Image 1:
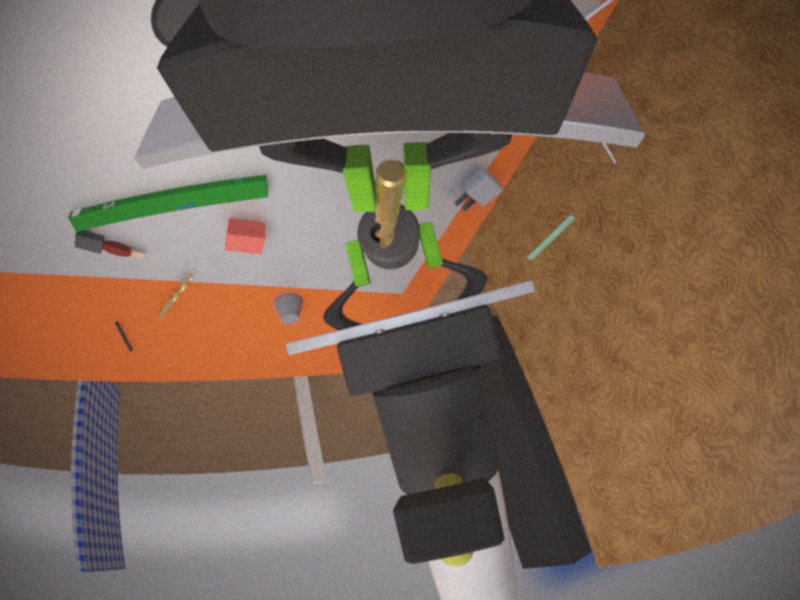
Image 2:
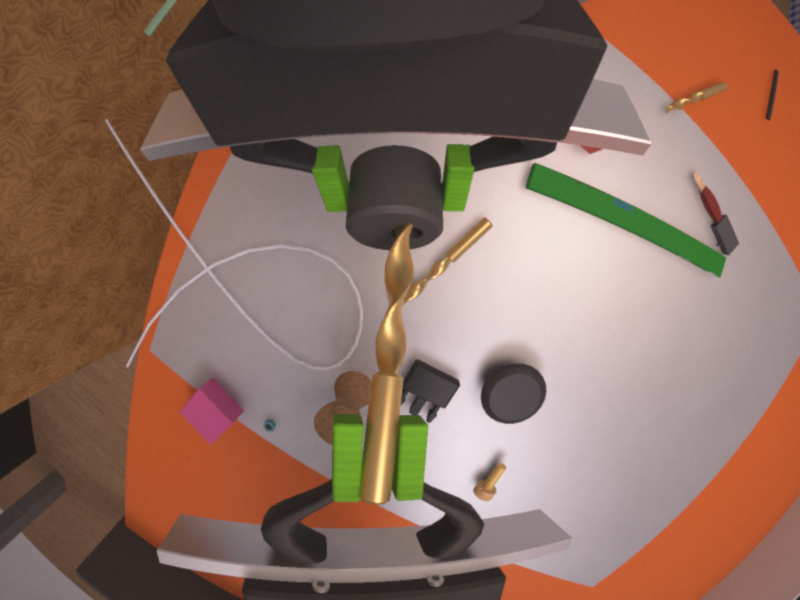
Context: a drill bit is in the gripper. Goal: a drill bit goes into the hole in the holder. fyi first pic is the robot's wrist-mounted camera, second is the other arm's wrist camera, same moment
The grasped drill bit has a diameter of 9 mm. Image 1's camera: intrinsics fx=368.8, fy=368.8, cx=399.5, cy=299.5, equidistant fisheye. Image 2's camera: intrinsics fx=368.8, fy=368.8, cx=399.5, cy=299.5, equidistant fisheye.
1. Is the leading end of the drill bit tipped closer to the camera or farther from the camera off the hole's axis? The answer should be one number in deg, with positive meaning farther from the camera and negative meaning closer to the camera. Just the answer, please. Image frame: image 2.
0.9
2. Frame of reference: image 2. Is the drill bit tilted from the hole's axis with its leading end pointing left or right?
Right
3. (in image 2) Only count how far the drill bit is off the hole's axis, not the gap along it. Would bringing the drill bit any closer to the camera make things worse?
Yes
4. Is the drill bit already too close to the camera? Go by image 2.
Yes
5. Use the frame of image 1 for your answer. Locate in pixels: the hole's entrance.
(380, 232)
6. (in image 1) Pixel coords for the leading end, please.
(384, 240)
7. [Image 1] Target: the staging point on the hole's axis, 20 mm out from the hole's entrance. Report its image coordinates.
(377, 221)
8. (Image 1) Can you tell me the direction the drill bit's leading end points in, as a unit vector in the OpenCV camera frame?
[-0.07, 0.09, 0.99]
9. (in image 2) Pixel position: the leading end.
(403, 228)
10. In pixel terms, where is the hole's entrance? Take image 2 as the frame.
(406, 233)
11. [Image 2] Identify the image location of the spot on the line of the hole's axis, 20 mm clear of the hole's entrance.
(406, 292)
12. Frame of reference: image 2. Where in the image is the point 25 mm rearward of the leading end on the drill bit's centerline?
(395, 304)
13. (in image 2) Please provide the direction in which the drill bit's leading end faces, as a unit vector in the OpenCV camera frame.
[0.10, -0.96, 0.27]
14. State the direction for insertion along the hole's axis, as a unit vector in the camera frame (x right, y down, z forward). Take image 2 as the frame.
[0.01, -0.97, 0.26]
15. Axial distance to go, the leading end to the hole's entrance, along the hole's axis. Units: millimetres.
0.4 mm
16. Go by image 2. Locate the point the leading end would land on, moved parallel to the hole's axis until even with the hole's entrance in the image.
(403, 227)
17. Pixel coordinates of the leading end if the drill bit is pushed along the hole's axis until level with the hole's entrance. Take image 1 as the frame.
(384, 240)
